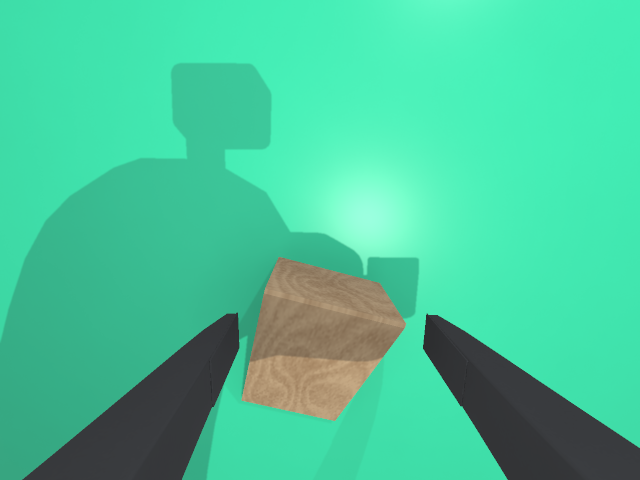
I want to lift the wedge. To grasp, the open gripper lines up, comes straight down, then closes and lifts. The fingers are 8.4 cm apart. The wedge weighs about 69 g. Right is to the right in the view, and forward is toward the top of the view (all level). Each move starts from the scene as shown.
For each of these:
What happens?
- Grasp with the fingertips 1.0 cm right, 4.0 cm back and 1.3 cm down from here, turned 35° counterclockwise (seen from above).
It slips out of the fingers as they lift.
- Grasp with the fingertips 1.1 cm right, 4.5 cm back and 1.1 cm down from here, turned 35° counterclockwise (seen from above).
It slips out of the fingers as they lift.
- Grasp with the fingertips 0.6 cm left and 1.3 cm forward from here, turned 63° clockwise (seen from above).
A finger hits the wedge on the way in.
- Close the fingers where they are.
It's held firmly, and lifts cleanly.
